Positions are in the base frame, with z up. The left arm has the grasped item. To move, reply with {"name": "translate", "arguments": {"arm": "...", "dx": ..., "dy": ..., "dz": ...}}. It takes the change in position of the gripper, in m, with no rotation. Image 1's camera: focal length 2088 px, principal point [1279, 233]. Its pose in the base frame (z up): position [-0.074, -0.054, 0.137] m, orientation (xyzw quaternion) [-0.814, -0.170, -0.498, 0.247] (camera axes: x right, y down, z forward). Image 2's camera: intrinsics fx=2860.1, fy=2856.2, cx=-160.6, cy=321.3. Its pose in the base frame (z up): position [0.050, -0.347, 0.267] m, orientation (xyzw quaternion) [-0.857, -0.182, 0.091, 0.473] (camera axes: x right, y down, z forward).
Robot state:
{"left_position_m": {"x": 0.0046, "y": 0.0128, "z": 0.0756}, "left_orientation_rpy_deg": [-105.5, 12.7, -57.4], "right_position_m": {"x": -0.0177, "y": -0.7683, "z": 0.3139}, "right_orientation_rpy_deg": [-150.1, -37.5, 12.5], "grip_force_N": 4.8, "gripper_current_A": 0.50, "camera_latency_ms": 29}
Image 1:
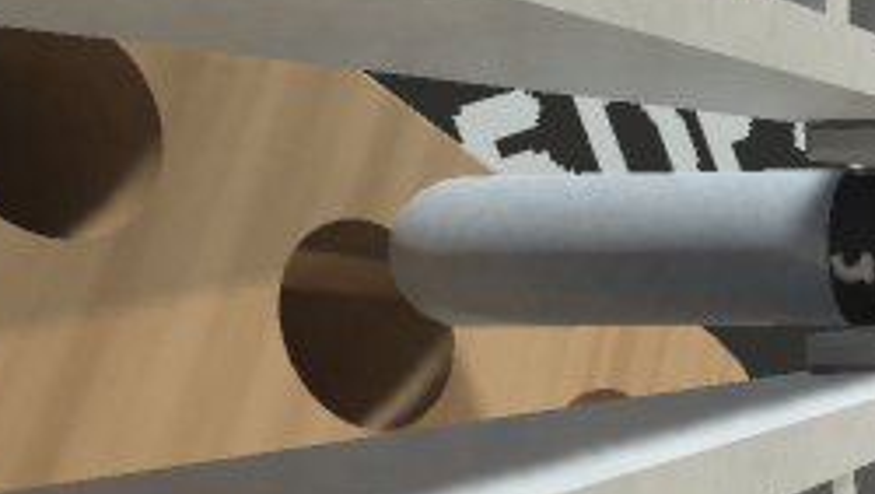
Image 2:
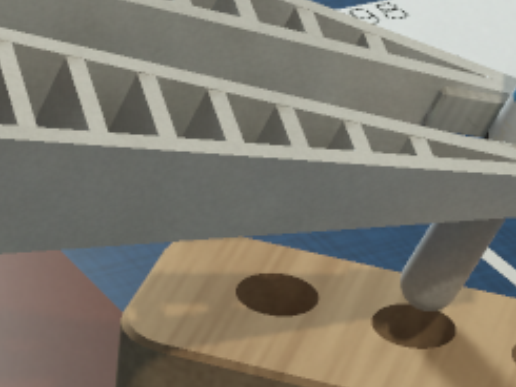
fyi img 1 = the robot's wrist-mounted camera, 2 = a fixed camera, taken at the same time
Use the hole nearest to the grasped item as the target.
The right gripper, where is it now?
{"x": -0.0177, "y": -0.7683, "z": 0.3139}
